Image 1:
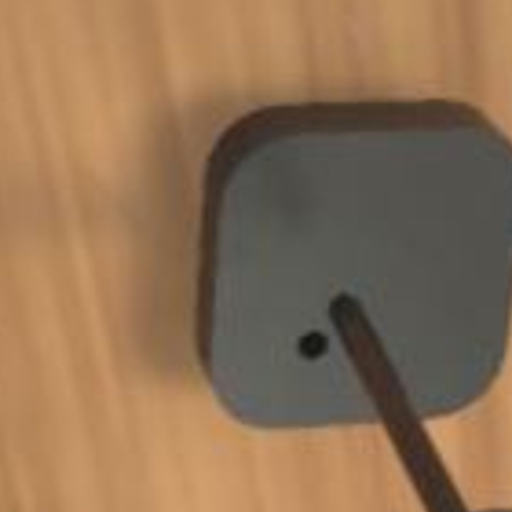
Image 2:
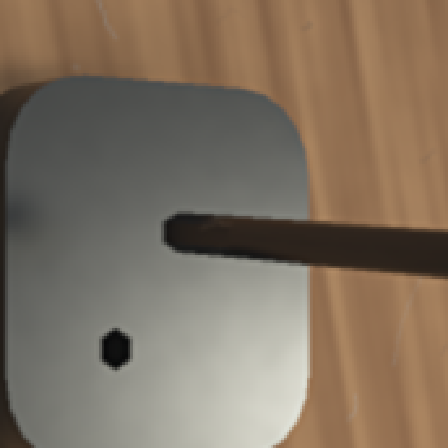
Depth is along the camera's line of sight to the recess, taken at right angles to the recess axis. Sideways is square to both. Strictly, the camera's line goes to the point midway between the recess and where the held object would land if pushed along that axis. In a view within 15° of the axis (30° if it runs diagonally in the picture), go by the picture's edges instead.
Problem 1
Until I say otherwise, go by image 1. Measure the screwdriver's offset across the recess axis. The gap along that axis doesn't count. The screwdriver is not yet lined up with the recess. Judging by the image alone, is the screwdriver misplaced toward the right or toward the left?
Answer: Toward the right

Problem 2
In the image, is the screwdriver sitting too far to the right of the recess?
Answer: Yes

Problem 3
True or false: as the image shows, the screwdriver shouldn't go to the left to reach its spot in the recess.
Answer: False

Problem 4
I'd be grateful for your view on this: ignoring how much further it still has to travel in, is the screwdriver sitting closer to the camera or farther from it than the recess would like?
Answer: closer

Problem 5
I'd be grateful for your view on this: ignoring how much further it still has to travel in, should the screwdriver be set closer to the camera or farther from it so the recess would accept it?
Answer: farther

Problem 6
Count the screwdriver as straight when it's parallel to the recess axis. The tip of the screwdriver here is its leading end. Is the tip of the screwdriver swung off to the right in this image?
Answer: Yes.

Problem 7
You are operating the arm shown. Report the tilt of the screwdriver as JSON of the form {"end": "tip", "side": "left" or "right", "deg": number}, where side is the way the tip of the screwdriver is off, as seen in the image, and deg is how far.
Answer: {"end": "tip", "side": "right", "deg": 2}

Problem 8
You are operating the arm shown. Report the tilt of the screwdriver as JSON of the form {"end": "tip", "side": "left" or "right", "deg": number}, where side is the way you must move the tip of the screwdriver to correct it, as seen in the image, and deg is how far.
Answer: {"end": "tip", "side": "left", "deg": 2}

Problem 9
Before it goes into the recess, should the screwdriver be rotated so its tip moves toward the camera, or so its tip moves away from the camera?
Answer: It should be rotated so its tip moves away from the camera.

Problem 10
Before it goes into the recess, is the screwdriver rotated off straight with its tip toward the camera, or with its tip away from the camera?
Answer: It's rotated with its tip toward the camera.

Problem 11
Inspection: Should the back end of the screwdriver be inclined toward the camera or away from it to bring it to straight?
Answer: The back end should be inclined 4° toward the camera.
